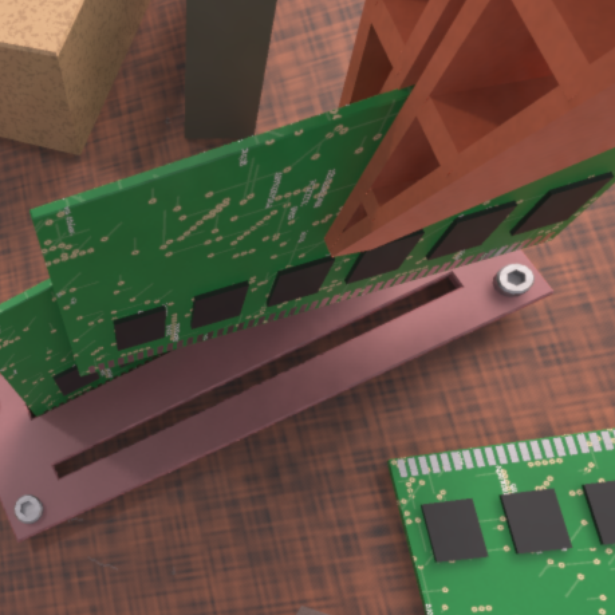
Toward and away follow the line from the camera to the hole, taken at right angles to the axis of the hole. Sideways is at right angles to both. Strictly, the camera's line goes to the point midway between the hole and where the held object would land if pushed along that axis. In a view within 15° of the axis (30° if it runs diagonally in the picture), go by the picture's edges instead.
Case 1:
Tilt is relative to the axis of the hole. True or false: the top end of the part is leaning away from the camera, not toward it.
True
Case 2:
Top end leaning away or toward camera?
away
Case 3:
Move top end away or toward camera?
toward
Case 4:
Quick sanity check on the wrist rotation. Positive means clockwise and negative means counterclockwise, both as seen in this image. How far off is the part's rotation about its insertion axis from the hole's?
10°
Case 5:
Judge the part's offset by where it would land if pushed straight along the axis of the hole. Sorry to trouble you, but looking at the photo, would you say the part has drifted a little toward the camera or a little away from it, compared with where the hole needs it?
away
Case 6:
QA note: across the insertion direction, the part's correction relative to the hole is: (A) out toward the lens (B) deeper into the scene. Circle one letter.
A
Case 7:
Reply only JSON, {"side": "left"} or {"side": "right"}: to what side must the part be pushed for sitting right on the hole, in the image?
{"side": "left"}
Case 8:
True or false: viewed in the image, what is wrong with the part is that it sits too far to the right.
True
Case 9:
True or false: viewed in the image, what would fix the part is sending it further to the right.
False
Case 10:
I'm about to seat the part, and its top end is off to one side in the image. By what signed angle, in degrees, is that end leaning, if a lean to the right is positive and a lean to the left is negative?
2°
